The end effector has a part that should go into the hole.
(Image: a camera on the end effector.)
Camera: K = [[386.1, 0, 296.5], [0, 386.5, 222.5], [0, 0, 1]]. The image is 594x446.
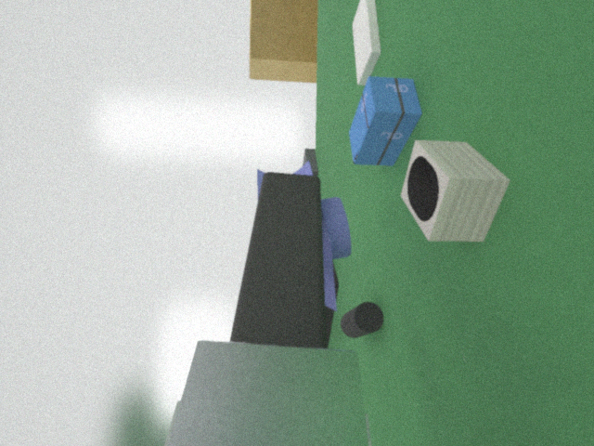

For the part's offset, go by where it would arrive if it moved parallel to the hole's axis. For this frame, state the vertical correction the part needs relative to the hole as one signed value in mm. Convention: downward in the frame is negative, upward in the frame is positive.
+15.5 mm
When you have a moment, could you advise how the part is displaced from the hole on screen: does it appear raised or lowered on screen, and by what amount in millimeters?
Lowered, 15.5 mm
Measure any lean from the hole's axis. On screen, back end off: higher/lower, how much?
Lower, 10°
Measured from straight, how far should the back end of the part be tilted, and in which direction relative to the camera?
6°, toward the camera
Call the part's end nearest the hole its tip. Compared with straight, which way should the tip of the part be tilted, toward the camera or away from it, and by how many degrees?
Away from the camera, 6°
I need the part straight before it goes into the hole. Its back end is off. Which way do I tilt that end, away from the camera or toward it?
Toward the camera.
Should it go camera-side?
Yes.
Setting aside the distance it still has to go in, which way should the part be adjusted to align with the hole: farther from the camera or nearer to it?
Nearer
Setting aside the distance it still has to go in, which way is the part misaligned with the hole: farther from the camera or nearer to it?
Farther
